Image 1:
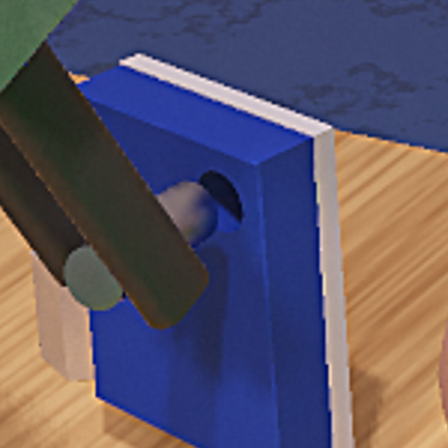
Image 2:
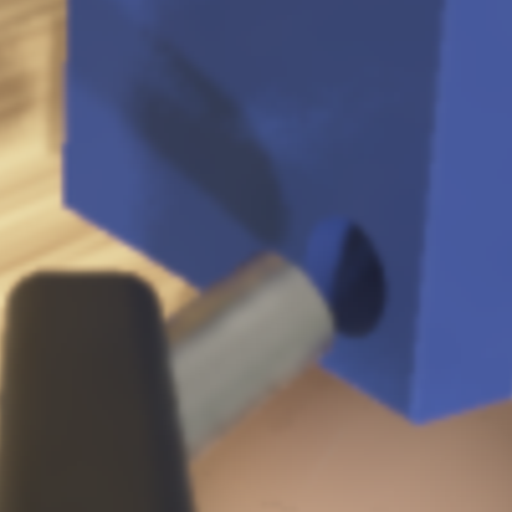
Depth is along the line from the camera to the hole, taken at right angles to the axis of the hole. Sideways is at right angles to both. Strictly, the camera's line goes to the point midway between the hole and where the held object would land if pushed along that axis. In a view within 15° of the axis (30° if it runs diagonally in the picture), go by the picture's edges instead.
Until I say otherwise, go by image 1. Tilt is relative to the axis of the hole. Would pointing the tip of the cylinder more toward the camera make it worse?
No
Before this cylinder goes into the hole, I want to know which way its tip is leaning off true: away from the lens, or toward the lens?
Away from the lens
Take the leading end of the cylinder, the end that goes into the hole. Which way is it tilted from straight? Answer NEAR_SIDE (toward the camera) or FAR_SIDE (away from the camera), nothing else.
FAR_SIDE
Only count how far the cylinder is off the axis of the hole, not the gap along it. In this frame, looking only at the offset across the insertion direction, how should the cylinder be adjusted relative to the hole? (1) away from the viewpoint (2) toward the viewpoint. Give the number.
1
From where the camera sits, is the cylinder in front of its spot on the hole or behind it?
in front
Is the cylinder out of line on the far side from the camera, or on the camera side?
On the camera side, 2 mm.
